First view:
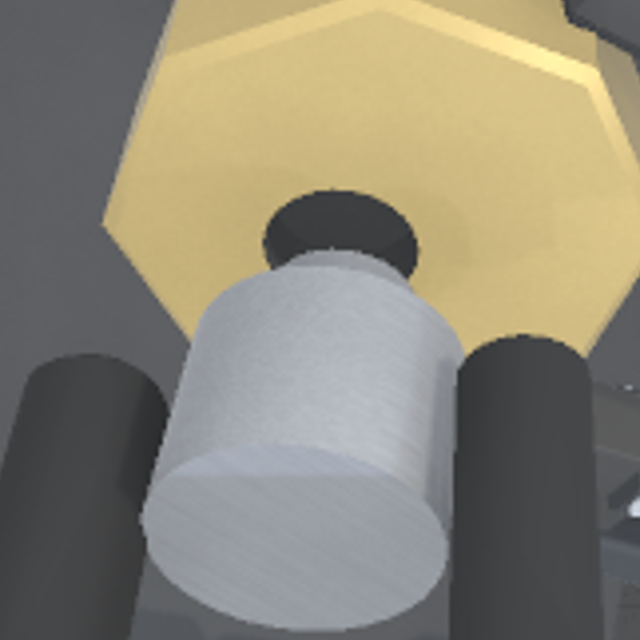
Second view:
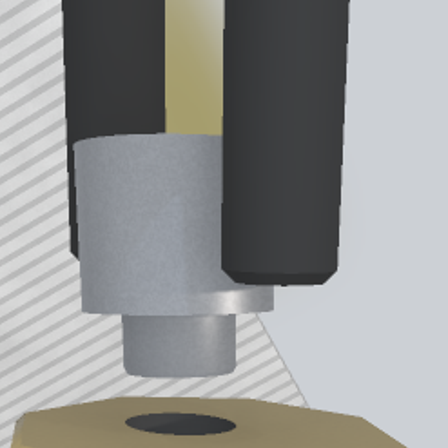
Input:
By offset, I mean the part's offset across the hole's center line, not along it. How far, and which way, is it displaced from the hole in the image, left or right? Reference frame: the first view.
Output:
0.8 mm right

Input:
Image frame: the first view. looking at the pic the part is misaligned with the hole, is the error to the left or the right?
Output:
to the right

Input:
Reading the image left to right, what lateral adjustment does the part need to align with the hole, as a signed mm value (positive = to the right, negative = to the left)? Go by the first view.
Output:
-0.8 mm

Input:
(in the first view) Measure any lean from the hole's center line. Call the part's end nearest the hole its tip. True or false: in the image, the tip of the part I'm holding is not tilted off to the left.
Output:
True

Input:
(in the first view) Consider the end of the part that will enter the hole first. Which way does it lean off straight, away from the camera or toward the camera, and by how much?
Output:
Toward the camera, 2.0°

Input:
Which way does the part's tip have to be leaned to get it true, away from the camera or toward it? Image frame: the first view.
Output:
Away

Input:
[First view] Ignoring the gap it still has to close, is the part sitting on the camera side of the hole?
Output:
No

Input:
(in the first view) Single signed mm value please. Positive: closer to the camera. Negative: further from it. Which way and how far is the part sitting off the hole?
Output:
-0.6
